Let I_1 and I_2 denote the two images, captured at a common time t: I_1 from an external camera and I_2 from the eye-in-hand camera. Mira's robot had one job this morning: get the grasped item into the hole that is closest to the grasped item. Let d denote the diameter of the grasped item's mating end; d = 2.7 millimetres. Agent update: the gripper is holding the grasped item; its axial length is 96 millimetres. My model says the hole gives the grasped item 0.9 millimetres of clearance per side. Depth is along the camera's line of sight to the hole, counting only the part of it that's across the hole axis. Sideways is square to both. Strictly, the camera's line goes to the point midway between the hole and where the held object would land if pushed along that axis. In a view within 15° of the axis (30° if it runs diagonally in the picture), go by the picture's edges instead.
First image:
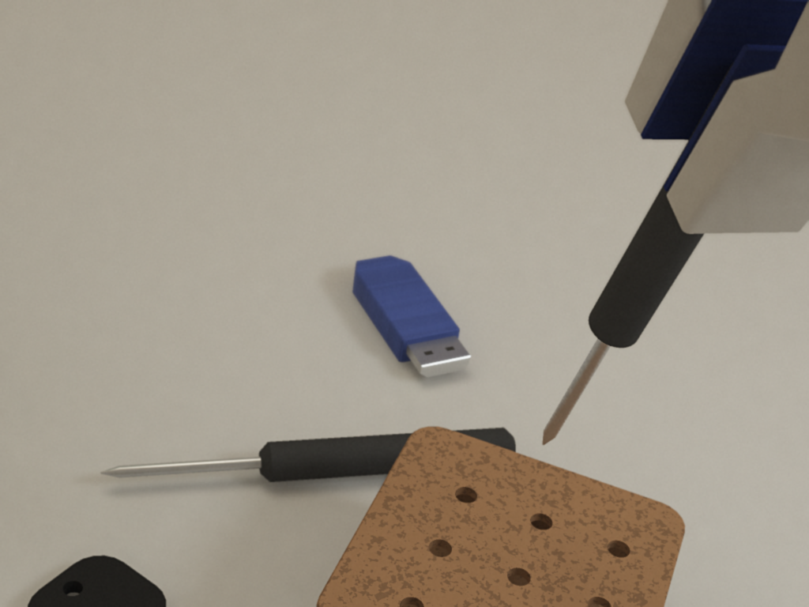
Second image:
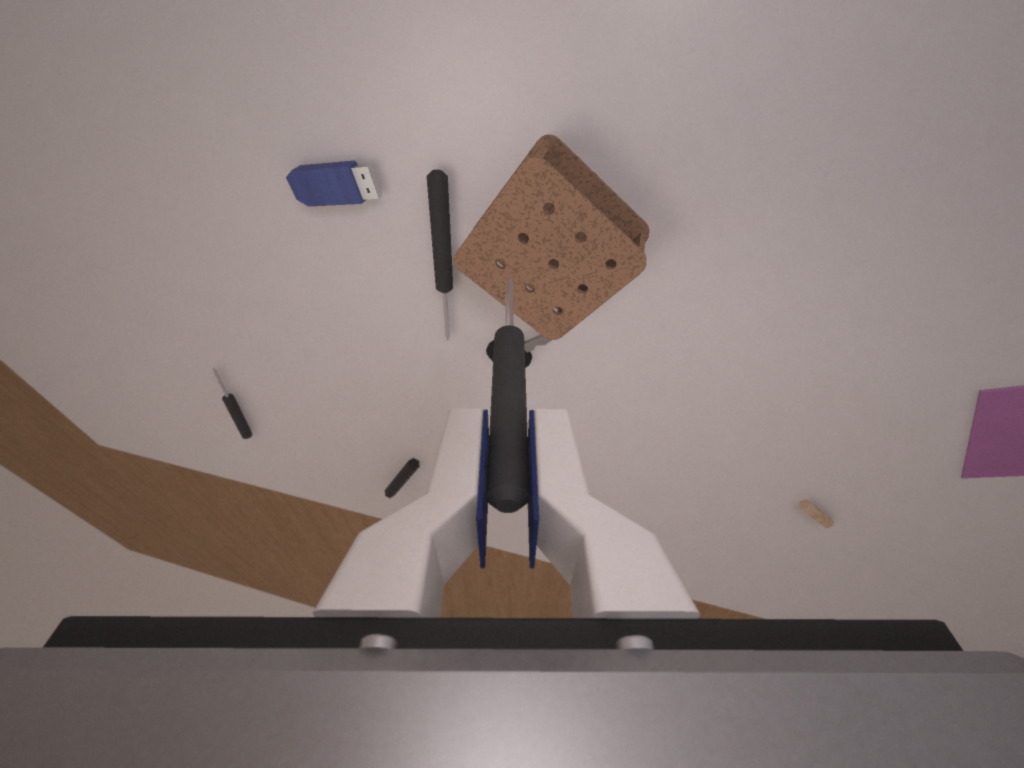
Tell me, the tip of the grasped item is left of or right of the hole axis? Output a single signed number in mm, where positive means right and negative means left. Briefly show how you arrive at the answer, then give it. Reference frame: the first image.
Tip at [543, 444], hole at [541, 521]
Gap along the axis ≈ 22.4 mm
Pushed straight in, it lands at [522, 525]
Its miss has a component of 17.1 px left
Scale that way ≈ 5.01 px/mm
Offset = 17.1 / 5.01 = 3.4 mm
Final answer: -3.4
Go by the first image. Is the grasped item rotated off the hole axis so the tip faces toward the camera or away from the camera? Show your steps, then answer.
If it were straight, the grasped item would be seen about 49° from end-on
It's seen about 38° from end-on
Its rear end leans 49 - 38 = 11° toward the camera, so its tip points away from the camera
Final answer: away
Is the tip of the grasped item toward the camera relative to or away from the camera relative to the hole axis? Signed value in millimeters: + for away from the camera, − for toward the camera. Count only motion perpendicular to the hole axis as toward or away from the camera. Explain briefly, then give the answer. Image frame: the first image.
The first image: tip at [543, 444], hole at [541, 521]
The second image: tip at [509, 277], hole at [523, 238]
Let g be the gap along the axis, d the offset away from the first image's camera, and s the offset to the right in the first image
s ≈ -3.4 mm
In the first image it looks 14.2 mm out along the axis: 0.71 g + 0.7 d + 0.01 s = 14.2
In the second image it looks 2.1 mm across the axis (right is positive): -0.99 d + 0.12 s = 2.1
Solving: g = 22.5 mm, d = -2.5 mm
Final answer: -2.5
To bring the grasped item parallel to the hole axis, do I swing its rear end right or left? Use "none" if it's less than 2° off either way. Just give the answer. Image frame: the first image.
left
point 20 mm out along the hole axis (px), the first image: [560, 449]
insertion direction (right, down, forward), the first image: [-0.12, 0.79, 0.60]
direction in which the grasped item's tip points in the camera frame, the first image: [-0.24, 0.61, 0.75]
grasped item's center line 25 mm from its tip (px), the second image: [509, 314]
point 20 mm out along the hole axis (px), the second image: [510, 263]
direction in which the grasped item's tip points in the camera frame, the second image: [0.00, -0.68, 0.74]
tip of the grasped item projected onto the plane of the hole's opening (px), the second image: [524, 248]
